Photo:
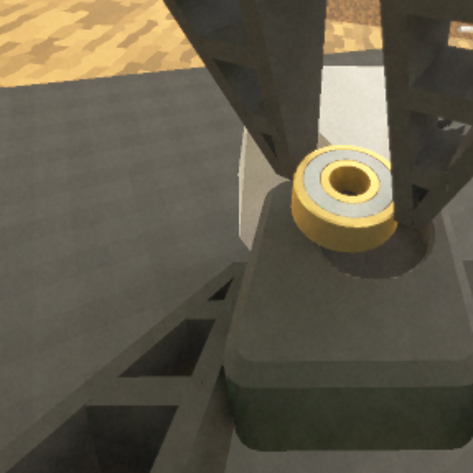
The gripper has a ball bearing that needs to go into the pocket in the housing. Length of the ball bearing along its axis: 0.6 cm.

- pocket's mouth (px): (373, 226)
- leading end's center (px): (345, 205)
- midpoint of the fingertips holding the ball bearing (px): (351, 189)
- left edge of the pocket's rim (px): (317, 226)
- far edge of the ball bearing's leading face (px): (347, 168)
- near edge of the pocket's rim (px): (375, 275)
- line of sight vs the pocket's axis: 45 degrees
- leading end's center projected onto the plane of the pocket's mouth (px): (345, 214)
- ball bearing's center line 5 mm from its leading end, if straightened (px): (345, 183)

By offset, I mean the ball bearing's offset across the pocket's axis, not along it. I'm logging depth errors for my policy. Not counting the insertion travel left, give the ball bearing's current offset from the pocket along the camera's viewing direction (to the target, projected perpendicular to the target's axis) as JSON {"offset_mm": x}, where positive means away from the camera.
{"offset_mm": 3.1}

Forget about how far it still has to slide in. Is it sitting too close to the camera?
No

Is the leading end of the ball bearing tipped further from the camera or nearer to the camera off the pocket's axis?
further

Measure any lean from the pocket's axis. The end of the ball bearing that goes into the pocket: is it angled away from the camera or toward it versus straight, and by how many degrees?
Away from the camera, 4°

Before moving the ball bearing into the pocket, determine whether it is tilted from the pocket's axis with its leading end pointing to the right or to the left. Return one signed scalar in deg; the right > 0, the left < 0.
-8
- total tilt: 9 degrees
